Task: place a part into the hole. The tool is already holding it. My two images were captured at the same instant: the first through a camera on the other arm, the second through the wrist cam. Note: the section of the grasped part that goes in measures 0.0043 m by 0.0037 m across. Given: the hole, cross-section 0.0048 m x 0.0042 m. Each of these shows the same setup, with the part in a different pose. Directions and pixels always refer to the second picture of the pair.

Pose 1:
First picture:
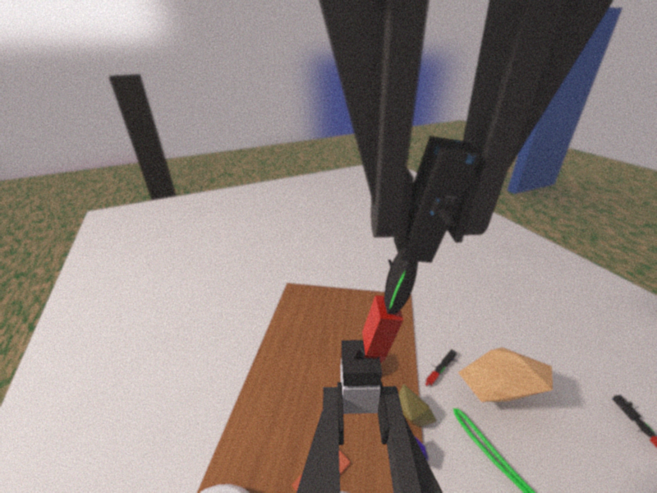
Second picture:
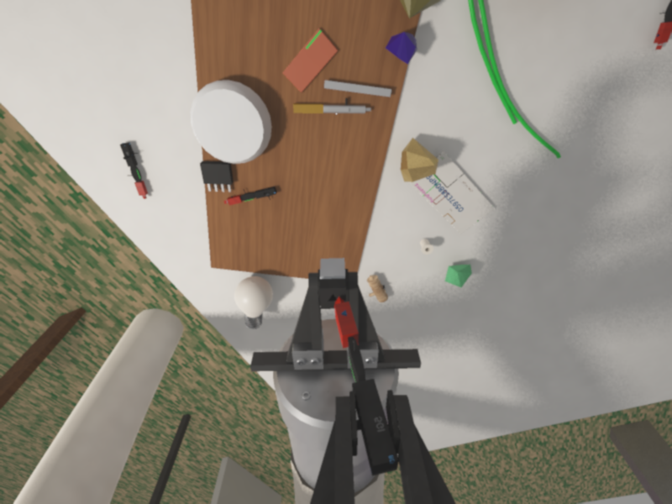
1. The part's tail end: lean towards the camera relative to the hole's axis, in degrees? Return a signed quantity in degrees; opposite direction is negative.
-3.6
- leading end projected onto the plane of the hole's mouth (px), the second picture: (339, 299)

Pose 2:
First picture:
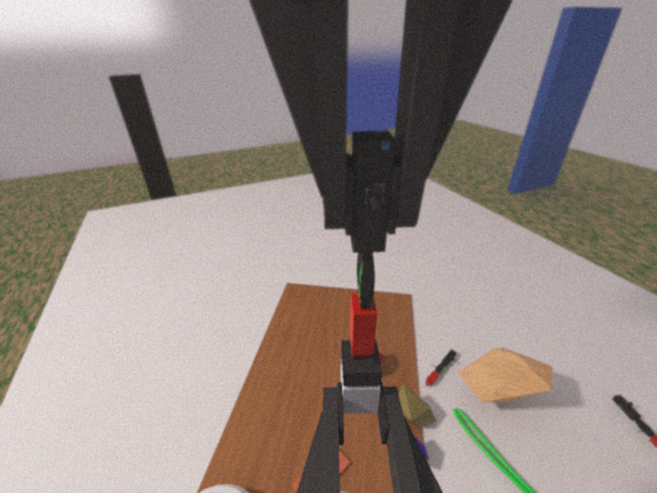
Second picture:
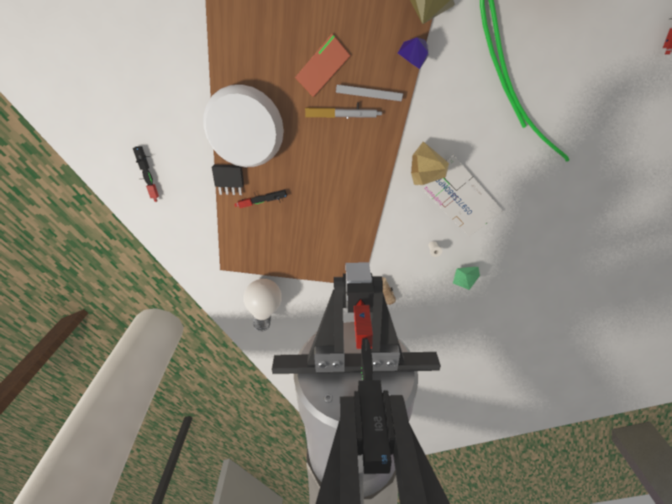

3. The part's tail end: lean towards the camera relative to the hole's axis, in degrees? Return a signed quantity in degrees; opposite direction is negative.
-0.1
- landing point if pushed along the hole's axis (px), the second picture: (360, 302)

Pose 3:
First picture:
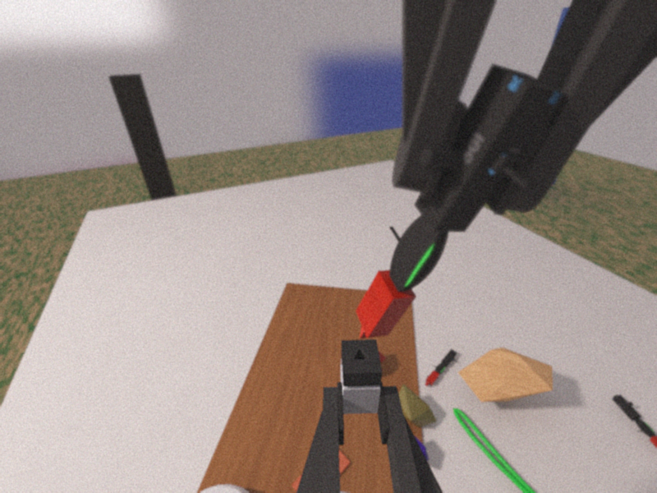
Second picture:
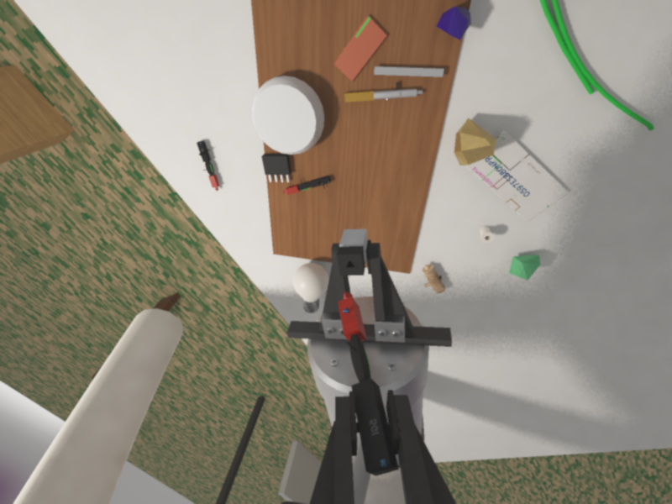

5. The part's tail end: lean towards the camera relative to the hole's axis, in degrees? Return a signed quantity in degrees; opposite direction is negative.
-4.1
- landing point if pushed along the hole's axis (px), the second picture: (351, 272)

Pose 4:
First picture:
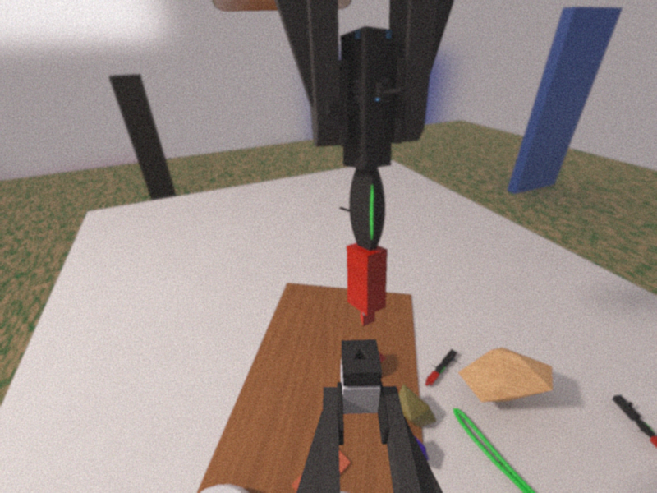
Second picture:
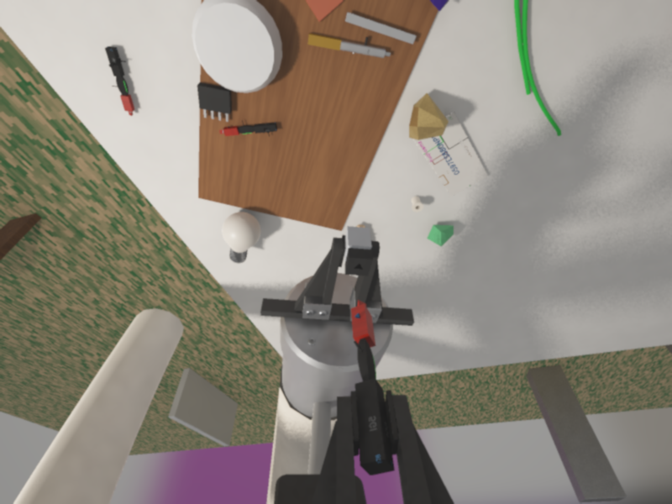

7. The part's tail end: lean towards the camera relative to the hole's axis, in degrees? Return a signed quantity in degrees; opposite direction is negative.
11.5
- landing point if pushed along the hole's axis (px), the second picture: (358, 271)

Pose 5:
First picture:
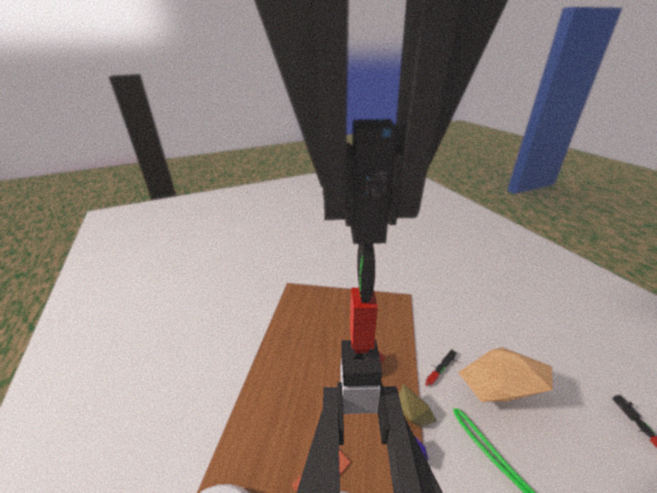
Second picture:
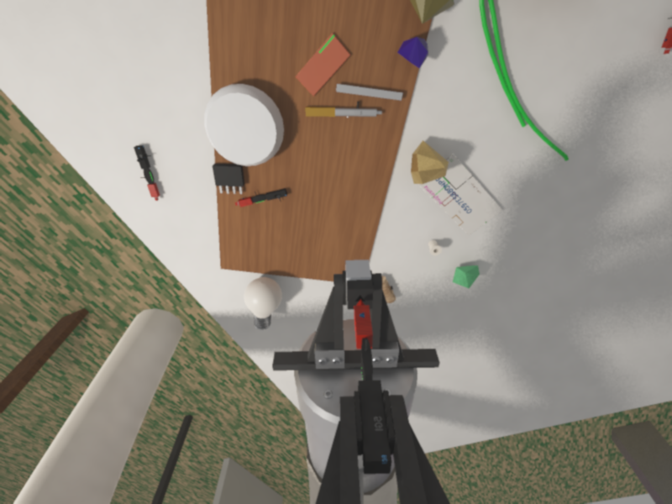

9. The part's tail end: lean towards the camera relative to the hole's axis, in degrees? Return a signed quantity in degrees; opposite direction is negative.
0.0
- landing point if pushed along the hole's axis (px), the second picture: (360, 299)

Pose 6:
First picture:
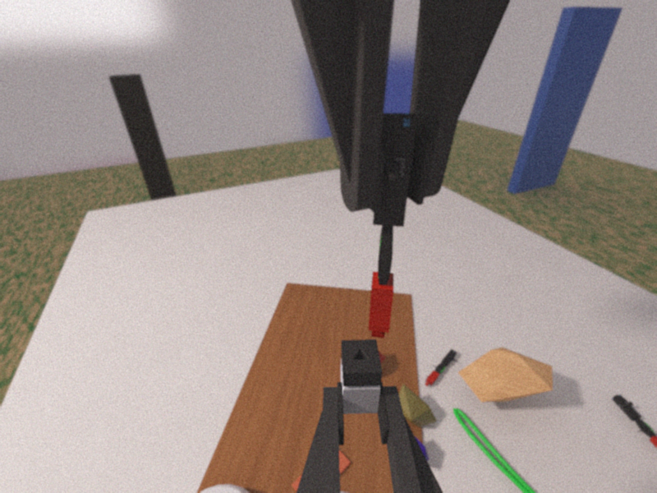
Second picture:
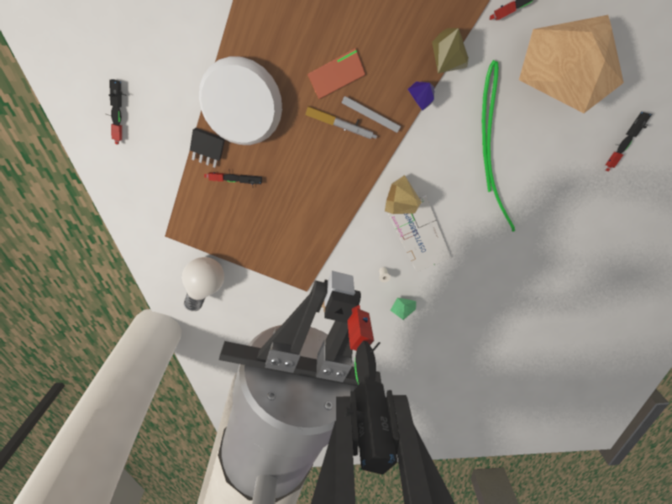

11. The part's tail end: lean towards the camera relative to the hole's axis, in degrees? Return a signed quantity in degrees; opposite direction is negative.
2.7
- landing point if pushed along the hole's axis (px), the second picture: (356, 305)
